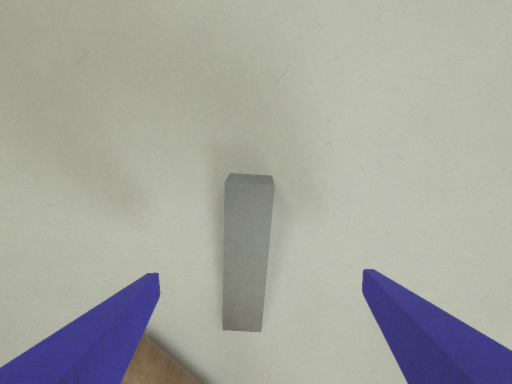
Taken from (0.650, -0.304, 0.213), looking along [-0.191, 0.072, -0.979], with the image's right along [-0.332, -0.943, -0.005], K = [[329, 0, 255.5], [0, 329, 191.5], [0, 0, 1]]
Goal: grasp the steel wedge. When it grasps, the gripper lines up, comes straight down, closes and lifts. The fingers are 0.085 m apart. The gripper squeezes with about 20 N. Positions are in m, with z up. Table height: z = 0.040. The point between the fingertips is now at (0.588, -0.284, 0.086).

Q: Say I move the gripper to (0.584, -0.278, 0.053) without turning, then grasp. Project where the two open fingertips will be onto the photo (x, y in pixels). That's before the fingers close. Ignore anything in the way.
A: (169, 265) and (333, 262)

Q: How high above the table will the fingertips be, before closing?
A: 0.013 m

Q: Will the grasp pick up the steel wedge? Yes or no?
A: Yes

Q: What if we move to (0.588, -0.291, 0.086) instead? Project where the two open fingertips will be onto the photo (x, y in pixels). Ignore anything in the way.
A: (174, 278) and (378, 275)

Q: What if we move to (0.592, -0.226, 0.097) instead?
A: (11, 333) and (225, 330)
